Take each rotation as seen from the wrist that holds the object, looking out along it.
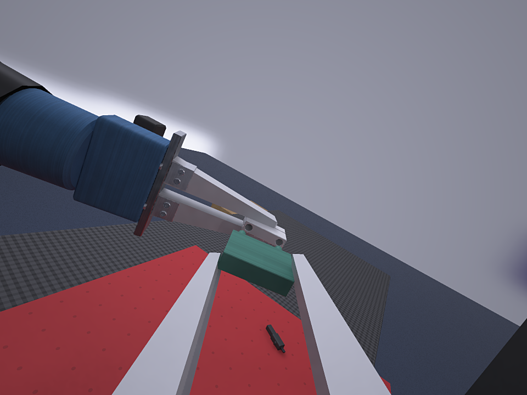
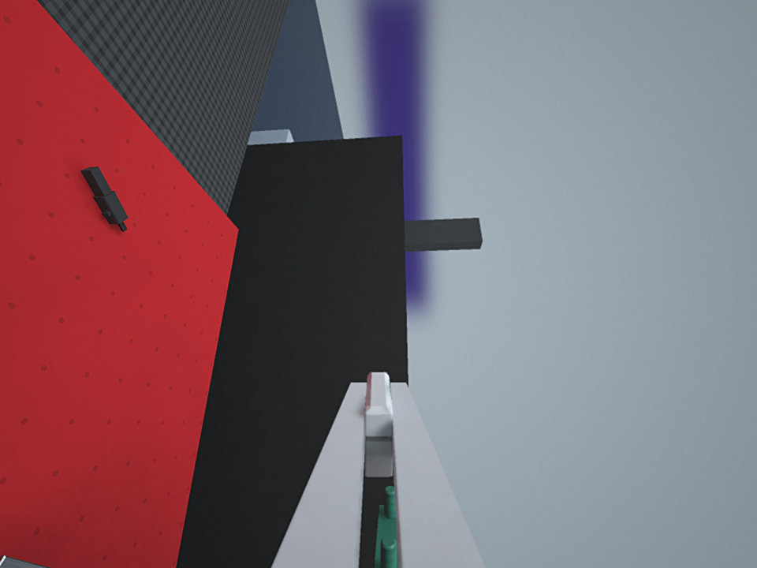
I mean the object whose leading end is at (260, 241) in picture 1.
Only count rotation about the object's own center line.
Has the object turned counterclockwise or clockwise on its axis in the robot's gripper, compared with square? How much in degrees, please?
Clockwise, 22 deg
